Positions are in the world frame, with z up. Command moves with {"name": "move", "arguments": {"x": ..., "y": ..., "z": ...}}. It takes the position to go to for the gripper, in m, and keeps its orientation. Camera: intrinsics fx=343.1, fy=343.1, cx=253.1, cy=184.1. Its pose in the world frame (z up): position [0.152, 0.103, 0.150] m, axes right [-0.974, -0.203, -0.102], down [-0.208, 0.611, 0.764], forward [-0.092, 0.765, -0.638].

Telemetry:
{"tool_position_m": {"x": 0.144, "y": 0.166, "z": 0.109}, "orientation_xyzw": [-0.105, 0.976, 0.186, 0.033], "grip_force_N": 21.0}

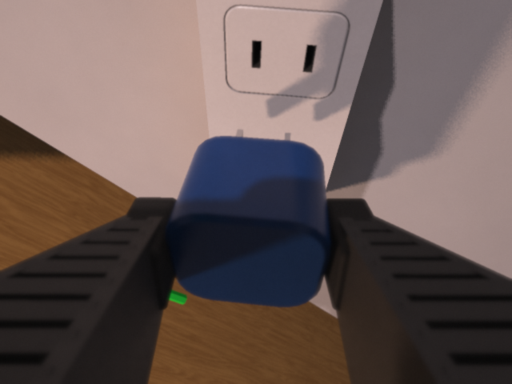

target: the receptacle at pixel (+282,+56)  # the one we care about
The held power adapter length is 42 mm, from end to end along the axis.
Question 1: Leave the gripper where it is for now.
{"name": "move", "arguments": {"x": 0.144, "y": 0.166, "z": 0.109}}

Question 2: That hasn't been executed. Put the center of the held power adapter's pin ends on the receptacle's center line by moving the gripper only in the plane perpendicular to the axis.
{"name": "move", "arguments": {"x": 0.145, "y": 0.145, "z": 0.109}}
